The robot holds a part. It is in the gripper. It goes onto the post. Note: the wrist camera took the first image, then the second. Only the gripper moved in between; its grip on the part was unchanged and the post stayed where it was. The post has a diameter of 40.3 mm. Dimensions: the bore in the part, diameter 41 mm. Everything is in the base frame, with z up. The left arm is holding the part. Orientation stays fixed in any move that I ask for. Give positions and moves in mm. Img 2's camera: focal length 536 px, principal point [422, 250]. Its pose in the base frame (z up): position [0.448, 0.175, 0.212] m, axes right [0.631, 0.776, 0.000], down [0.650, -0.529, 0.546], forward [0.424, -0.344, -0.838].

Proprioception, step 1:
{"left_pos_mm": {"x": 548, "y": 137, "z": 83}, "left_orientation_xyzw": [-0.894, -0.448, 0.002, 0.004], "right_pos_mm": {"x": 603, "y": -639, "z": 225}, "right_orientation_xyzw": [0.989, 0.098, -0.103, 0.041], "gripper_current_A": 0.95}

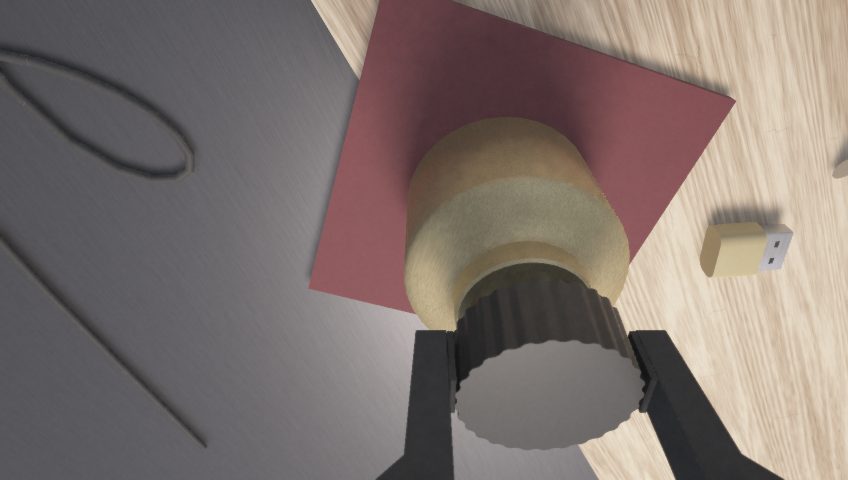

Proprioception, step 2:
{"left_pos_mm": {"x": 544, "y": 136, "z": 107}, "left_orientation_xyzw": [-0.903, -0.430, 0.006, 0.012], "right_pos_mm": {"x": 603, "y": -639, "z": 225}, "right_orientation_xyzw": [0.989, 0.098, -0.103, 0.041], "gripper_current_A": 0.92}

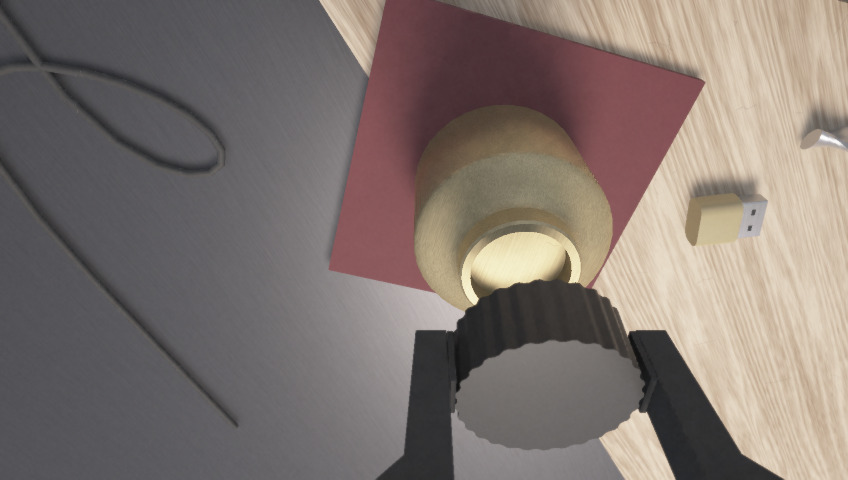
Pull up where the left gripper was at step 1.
{"x": 548, "y": 137, "z": 83}
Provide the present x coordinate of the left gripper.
544
